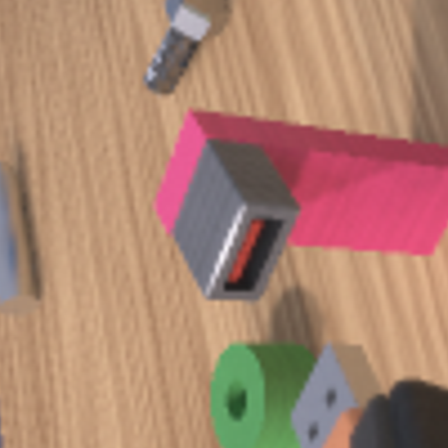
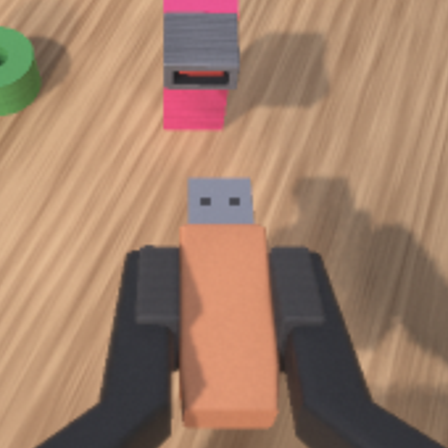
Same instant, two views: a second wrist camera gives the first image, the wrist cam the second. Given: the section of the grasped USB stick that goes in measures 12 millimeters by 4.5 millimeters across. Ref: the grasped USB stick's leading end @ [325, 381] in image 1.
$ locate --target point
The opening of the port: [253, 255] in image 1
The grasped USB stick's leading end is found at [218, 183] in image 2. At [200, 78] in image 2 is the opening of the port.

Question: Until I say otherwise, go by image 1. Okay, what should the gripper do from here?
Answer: Tilt the grasped USB stick's rear end 5 degrees right and 5 degrees to the far side, pivoting on its leading end. Move the grasped USB stick 4.2 mm to the far side. Then slide it straight in.
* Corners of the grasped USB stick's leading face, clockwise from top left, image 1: [327, 340], [362, 344], [322, 420], [288, 417]
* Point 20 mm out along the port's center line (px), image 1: [311, 356]
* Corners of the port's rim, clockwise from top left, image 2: [172, 70], [230, 71], [228, 85], [172, 84]
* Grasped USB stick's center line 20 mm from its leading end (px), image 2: [222, 278]
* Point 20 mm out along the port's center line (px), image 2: [201, 157]
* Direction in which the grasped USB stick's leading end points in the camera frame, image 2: [-0.01, -0.79, 0.62]
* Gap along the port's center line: 27.5 mm
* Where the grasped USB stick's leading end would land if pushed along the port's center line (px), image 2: [215, 69]
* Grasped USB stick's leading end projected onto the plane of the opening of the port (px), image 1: [241, 236]
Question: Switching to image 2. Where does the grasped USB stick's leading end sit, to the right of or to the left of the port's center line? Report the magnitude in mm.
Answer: 3.2 mm right
